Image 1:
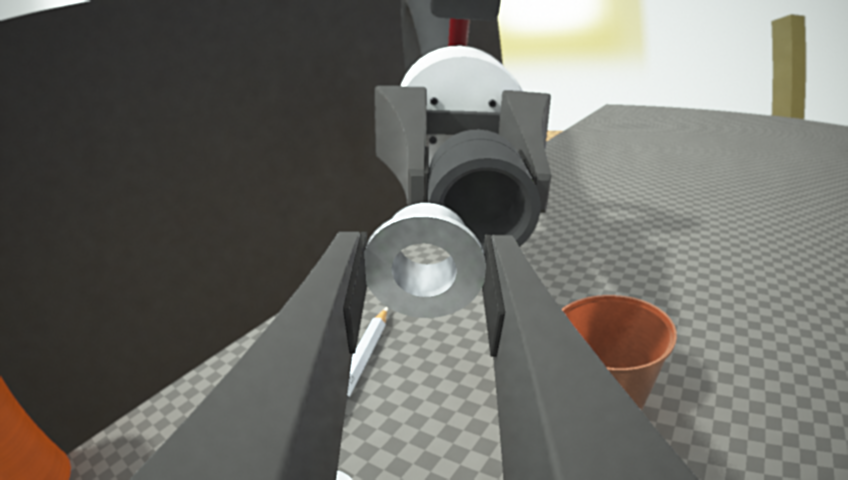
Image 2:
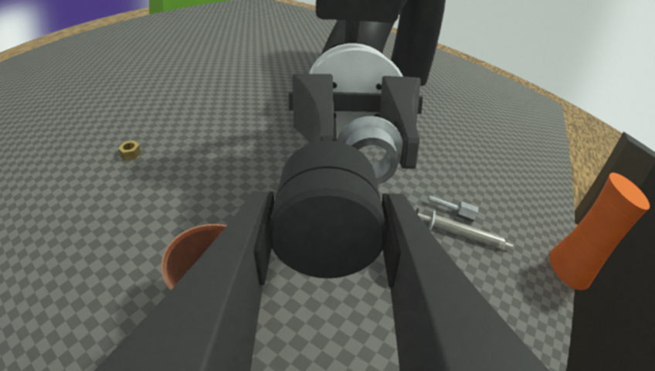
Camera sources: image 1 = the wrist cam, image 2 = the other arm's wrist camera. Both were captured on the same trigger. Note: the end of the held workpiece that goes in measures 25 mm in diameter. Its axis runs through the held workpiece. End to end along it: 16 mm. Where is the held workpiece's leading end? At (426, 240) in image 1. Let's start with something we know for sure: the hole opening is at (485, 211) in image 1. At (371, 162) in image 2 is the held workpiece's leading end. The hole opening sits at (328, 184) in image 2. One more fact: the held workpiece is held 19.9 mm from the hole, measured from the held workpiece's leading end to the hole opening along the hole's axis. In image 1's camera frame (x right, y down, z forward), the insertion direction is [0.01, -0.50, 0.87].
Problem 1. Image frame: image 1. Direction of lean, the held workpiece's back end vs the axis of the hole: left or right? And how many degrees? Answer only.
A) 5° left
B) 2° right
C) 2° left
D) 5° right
C
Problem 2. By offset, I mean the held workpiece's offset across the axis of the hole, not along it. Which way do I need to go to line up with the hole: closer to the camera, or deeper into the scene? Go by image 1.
Deeper into the scene.
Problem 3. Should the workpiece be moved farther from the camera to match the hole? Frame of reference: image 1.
Yes
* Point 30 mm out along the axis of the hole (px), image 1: (495, 259)
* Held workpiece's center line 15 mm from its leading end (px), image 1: (424, 269)
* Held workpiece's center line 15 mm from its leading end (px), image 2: (369, 148)
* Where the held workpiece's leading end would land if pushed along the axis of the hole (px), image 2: (376, 185)
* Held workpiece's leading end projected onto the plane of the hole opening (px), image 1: (427, 211)
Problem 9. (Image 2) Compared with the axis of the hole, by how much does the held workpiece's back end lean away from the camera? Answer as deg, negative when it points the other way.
1
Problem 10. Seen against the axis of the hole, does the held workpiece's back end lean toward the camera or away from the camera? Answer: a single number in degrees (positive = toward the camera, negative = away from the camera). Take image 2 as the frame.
-1
